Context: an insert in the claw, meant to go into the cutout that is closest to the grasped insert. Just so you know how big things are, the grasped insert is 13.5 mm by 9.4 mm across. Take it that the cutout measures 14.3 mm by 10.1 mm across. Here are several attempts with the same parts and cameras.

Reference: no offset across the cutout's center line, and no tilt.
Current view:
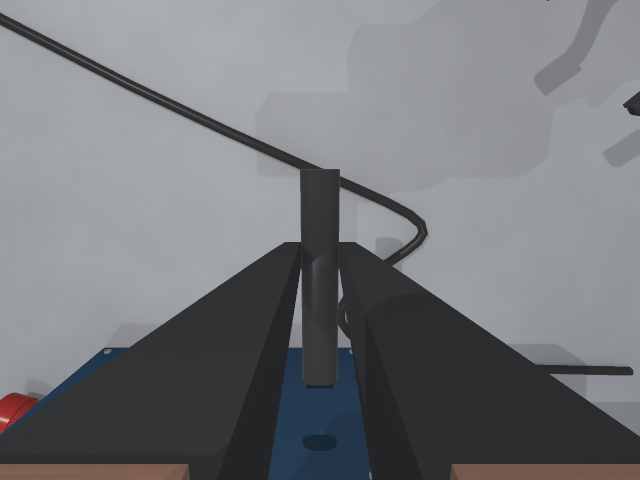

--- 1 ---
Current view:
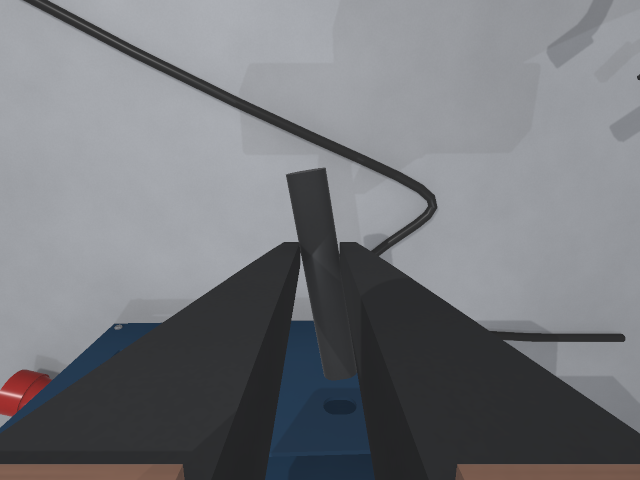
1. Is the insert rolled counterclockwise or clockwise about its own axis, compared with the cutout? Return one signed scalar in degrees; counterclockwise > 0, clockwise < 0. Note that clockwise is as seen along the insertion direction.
-2.0
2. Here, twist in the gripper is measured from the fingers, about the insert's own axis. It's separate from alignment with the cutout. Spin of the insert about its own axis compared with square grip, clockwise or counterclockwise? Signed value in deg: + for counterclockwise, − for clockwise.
0.0
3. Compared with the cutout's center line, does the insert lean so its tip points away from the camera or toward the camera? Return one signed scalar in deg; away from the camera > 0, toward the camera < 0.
1.0

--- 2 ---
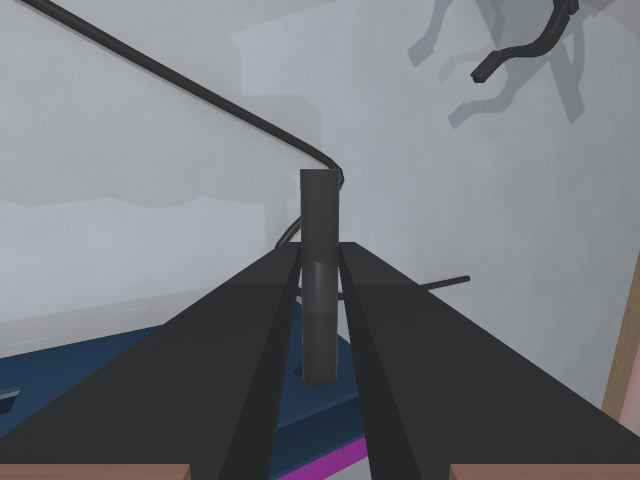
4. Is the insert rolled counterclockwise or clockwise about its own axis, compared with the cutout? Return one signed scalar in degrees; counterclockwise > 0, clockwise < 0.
-15.1
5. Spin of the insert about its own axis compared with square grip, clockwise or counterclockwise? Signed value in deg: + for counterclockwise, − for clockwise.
14.3
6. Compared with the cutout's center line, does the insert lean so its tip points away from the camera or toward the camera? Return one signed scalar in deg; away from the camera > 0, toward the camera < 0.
0.0

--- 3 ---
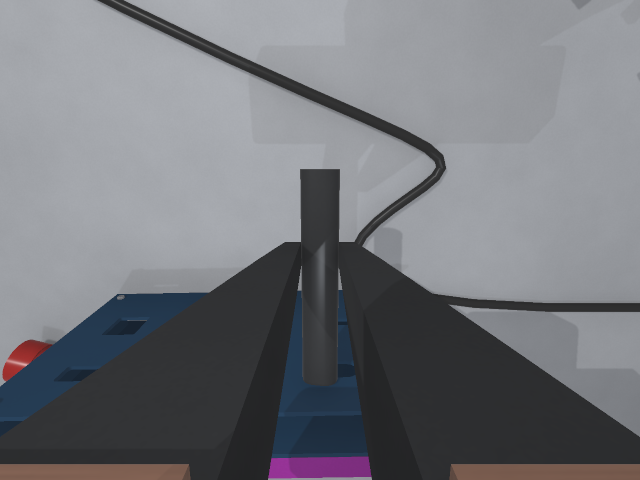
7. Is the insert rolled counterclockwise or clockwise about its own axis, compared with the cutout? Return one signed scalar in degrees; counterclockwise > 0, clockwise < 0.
-8.2
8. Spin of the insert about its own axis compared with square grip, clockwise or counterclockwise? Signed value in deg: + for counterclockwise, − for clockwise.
-8.2
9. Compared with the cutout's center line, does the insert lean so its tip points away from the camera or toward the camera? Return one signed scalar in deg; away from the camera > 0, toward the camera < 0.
-5.3

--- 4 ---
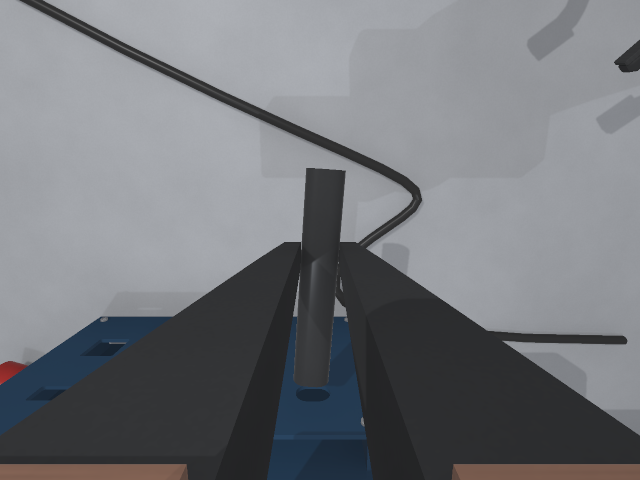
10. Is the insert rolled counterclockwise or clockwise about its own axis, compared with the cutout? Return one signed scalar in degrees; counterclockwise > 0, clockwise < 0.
0.0
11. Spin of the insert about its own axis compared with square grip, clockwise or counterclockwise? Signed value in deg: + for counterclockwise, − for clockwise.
0.0
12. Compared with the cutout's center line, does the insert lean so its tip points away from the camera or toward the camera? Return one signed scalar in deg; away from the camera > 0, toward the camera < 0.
-1.2

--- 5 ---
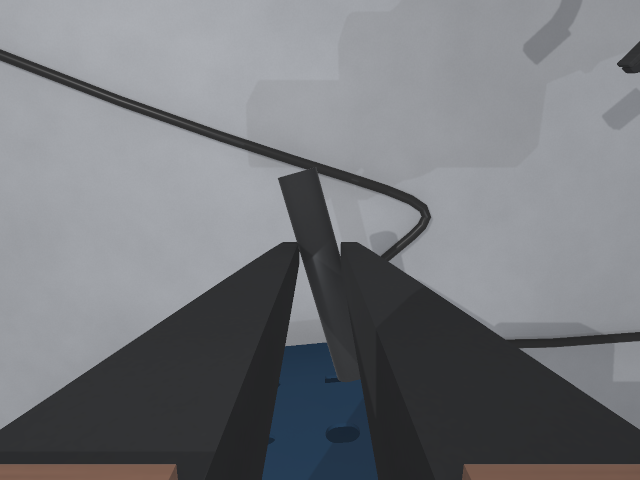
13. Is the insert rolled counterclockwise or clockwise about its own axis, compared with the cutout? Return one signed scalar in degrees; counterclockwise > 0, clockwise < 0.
0.0
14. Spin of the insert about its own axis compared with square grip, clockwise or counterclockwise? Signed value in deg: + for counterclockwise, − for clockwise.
0.1
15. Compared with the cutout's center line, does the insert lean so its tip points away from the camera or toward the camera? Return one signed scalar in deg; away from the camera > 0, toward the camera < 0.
0.6

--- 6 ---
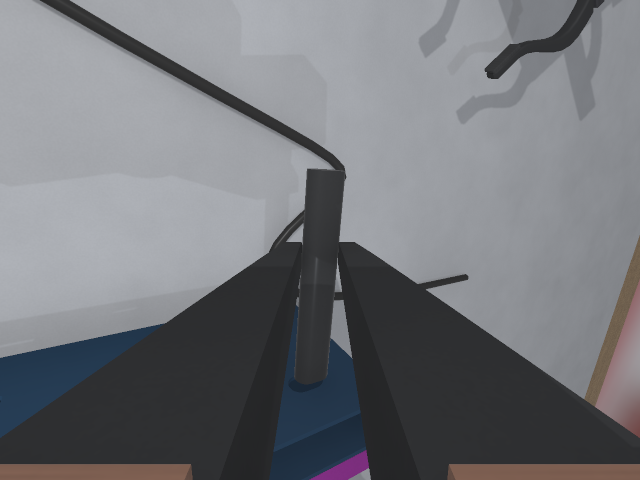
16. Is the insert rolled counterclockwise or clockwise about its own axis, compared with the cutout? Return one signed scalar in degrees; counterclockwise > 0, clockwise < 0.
-0.4
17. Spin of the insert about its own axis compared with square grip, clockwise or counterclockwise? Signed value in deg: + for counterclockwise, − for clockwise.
29.6
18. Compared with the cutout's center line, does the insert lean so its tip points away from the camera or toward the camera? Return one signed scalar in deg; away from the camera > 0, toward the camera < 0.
-1.4

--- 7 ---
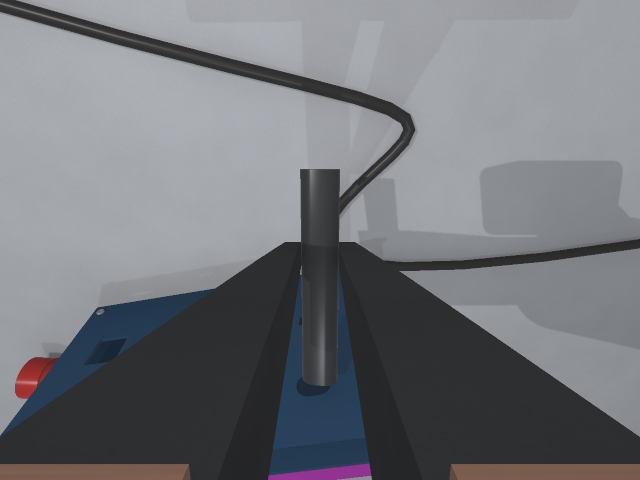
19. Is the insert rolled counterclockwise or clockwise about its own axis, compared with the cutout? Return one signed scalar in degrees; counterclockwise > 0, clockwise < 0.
-7.9
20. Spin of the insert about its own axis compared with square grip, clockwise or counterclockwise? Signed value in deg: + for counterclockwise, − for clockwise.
-7.9
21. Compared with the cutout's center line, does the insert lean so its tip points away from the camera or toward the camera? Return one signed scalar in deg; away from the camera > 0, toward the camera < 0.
-17.7
